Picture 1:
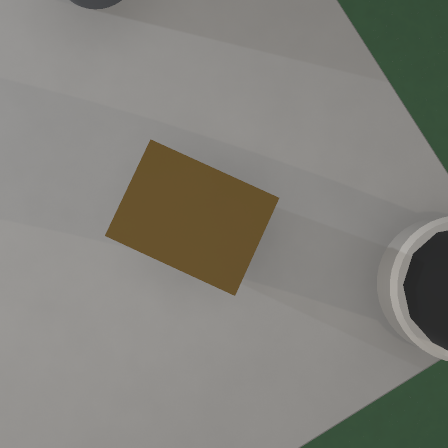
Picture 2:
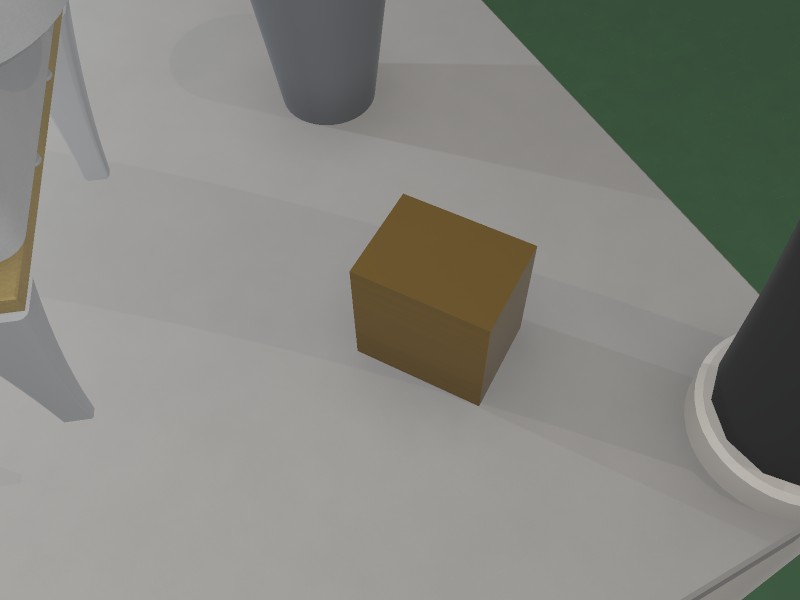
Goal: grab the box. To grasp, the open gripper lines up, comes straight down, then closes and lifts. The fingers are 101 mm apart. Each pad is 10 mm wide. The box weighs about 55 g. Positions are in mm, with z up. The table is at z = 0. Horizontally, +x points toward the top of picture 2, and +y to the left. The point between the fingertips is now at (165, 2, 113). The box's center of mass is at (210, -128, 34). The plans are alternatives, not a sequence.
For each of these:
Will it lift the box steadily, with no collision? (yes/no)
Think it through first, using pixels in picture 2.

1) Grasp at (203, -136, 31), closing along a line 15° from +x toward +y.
Open fingertips: (427, 235) and (491, 412)
Their height above the table: 31 mm
Way in: clear.
The fingers overlap it by 36 mm from their tips.
Width at the pads: 71 mm
Once gripped, the pads press on it about 10° from head-on.
Weight: about 55 g
Center of mass: (441, 301), 7 mm horizontally from the middle of where it's gripped
The pads can hold that.
Answer: yes

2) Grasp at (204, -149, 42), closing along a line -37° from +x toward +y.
Open fingertips: (422, 382) and (545, 232)
Their height above the table: 42 mm
Way in: clear.
The fingers overlap it by 25 mm from their tips.
Width at the pads: 51 mm
Once gripped, the pads press on it about 10° from head-on.
Weight: about 55 g
Center of mass: (441, 301), 21 mm horizontally from the middle of where it's gripped
The pads can hold that.
Answer: yes

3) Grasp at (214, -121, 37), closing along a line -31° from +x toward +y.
Open fingertips: (369, 372) and (476, 218)
Their height above the table: 37 mm
Way in: clear.
The fingers overlap it by 30 mm from their tips.
Width at the pads: 49 mm
Once gripped, the pads press on it head-on.
Weight: about 55 g
Center of mass: (441, 301), 8 mm horizontally from the middle of where it's gripped
The pads can hold that.
Answer: yes

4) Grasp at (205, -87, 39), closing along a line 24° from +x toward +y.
Open fingertips: (314, 226) and (397, 394)
Their height above the table: 39 mm
Way in: clear.
The fingers overlap it by 28 mm from their tips.
They meet a corner or a slope.
That's too steep for friction to hold.
Answer: no

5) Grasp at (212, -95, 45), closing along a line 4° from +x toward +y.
Open fingertips: (364, 201) and (377, 382)
Their height above the table: 45 mm
Way in: clear.
The fingers overlap it by 22 mm from their tips.
They meet a corner or a slope.
That's too steep for friction to hold.
Answer: no

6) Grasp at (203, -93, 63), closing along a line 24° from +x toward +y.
Open fingertips: (321, 197) and (411, 371)
Their height above the table: 63 mm
Way in: clear.
The fingers overlap it by 4 mm from their tips.
They meet a corner or a slope.
That's too steep for friction to hold.
Answer: no
